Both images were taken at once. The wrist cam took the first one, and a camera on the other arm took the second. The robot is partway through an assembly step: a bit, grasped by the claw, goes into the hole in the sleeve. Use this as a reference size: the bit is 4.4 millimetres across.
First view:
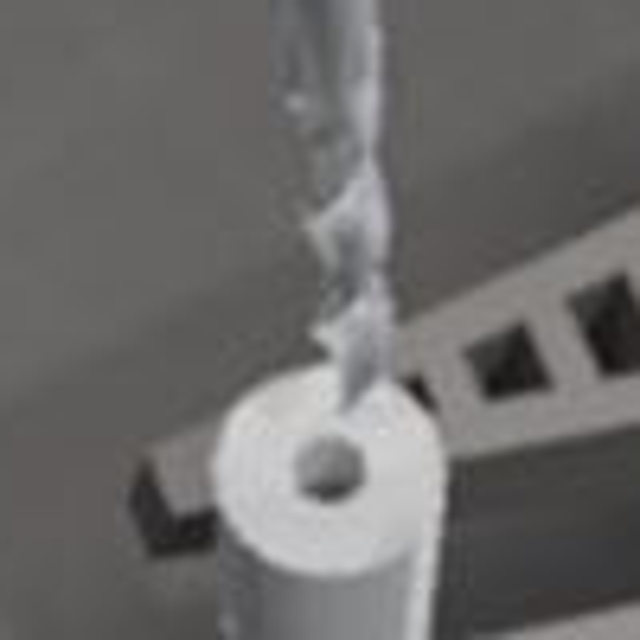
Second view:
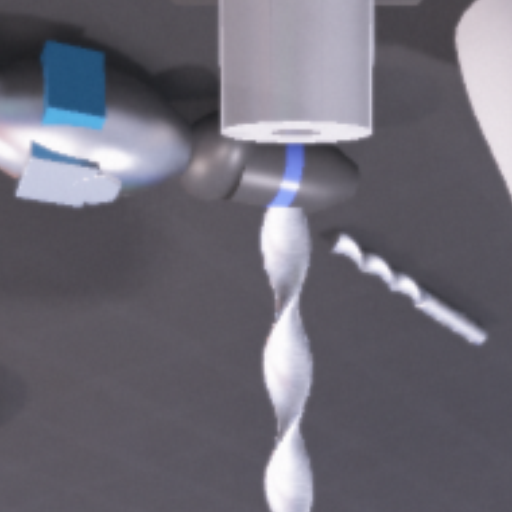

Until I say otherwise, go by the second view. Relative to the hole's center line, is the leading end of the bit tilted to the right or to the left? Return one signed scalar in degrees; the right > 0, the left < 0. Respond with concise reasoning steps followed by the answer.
Leading end at [285, 207]
20 mm back along its center line: [288, 431]
If it were straight, that would be at [285, 434]
The difference has a component of 2.8 px to the right
At about 11.08 px/mm, that's 2.8 / 11.08 = 0.3 mm
Its tail end leans asin(0.3 / 20) = 1° that way, so its leading end points to the left
Answer: -1
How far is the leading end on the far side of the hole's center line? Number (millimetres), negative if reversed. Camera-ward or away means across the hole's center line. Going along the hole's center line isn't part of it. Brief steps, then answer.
The second view: leading end at [285, 207], hole at [296, 132]
The first view: leading end at [357, 389], hole at [329, 469]
Let g be the gap along the axis, d the offset away from the second view's camera, and s the offset to the right in the second view
s ≈ -0.9 mm
In the second view it looks 6.4 mm out along the axis: 0.99 g + 0.13 d = 6.4
In the first view it looks 1.4 mm across the axis (right is positive): -0.93 d + 0.37 s = 1.4
Solving: g = 6.7 mm, d = -1.9 mm
Answer: -1.9
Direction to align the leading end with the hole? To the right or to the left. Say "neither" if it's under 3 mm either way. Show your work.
Leading end at [285, 207], hole at [296, 132]
Gap along the axis ≈ 6.7 mm
Pushed straight in, it lands at [285, 129]
Its miss has a component of 10.8 px to the left
Scale that way ≈ 11.4 px/mm
Offset = 10.8 / 11.4 = 0.9 mm
Answer: neither
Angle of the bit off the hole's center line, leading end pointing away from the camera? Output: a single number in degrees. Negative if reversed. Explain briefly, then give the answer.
Leading end at [285, 207]
20 mm back along its center line: [288, 431]
If it were straight, that would be at [285, 434]
The difference has a component of 2.0 px further from the camera
At about 1.34 px/mm, that's 2.0 / 1.34 = 1.5 mm
Its tail end leans asin(1.5 / 20) = 4° that way, so its leading end points nearer to the camera
Answer: -4
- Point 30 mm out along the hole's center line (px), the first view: [339, 176]
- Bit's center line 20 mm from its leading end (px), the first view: [341, 201]
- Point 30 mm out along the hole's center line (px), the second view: [296, 468]
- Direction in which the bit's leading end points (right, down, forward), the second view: [-0.01, -0.98, -0.19]
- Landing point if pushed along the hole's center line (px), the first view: [354, 446]
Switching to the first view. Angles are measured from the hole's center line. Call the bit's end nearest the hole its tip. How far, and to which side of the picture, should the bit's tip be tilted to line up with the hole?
4° to the left
